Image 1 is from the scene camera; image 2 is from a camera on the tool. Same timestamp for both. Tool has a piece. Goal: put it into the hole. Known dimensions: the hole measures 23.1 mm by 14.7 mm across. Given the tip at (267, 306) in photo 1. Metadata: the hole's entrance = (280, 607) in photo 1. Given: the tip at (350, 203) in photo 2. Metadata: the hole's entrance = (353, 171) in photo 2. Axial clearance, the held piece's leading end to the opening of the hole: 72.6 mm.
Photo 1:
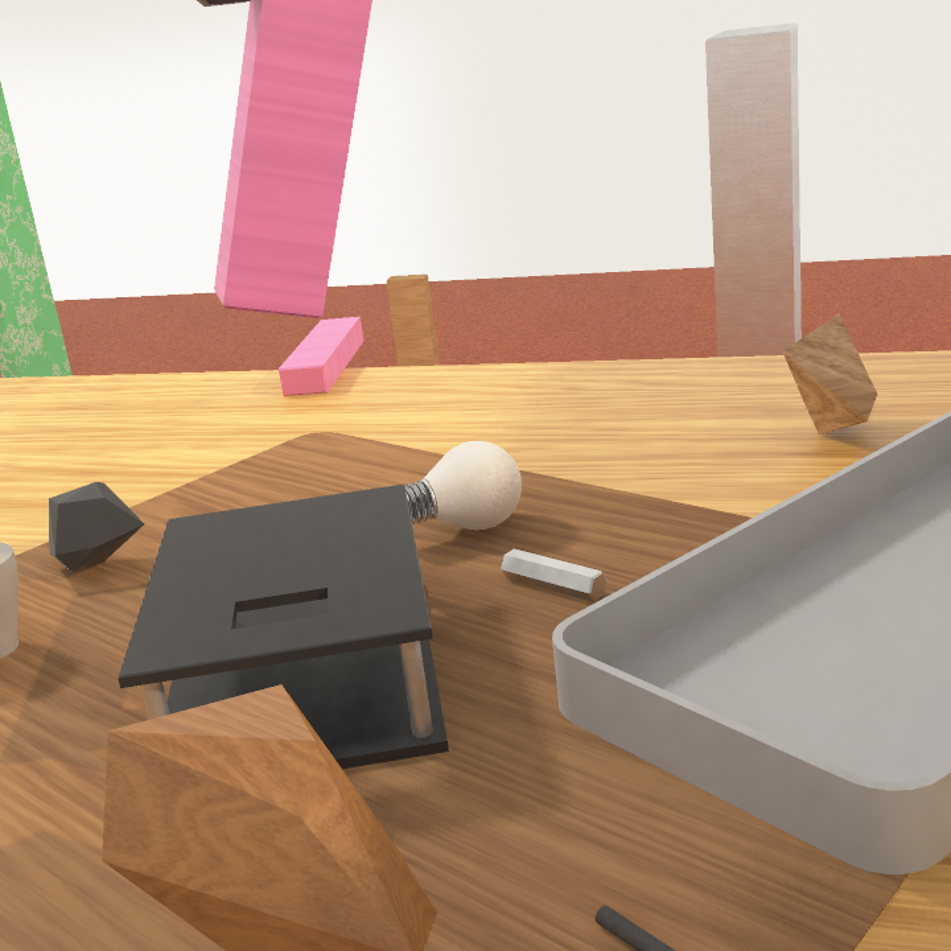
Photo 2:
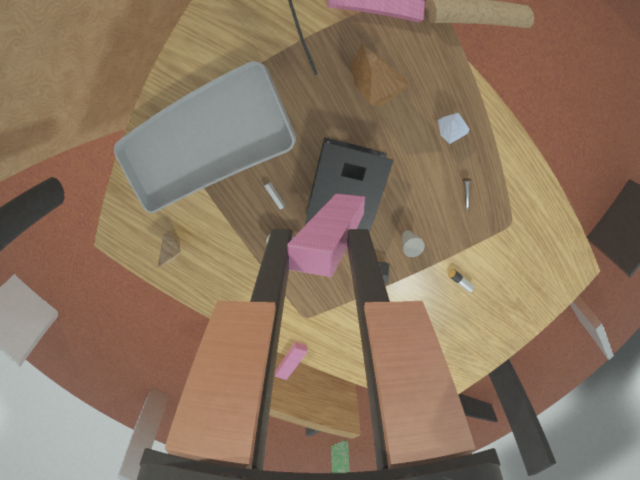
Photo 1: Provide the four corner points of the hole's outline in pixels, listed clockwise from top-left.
(235, 601), (327, 587), (327, 614), (231, 629)

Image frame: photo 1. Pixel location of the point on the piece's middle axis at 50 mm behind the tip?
(299, 80)

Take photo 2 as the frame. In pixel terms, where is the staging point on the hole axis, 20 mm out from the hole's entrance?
(356, 177)

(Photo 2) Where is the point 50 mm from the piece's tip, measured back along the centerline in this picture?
(333, 226)

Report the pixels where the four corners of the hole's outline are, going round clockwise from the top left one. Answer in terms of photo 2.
(344, 162), (366, 167), (362, 181), (340, 176)

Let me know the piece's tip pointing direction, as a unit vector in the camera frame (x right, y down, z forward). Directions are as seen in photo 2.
[0.29, -0.39, 0.87]

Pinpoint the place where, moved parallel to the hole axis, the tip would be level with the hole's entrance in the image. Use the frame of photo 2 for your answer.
(343, 176)

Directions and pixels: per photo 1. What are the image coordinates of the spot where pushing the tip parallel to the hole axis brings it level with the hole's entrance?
(317, 589)

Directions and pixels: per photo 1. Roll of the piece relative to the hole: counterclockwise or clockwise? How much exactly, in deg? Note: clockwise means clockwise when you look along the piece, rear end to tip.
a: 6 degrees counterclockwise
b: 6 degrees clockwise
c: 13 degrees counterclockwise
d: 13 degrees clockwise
c

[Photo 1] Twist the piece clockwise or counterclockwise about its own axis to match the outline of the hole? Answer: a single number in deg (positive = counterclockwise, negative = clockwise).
-13

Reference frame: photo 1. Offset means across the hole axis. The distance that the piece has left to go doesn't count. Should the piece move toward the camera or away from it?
toward

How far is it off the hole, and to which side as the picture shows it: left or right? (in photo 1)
10 mm to the right

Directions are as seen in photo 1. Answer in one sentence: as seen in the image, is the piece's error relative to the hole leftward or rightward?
Its error is rightward.

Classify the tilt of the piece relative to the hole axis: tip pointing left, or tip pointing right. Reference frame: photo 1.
left

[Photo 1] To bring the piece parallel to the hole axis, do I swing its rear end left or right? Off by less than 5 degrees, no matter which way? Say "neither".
left

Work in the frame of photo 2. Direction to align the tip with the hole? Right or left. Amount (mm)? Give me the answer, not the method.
right, 12 mm

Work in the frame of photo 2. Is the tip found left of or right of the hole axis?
left

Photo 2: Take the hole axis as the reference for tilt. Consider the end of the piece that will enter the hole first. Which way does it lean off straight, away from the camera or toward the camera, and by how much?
Away from the camera, 10°
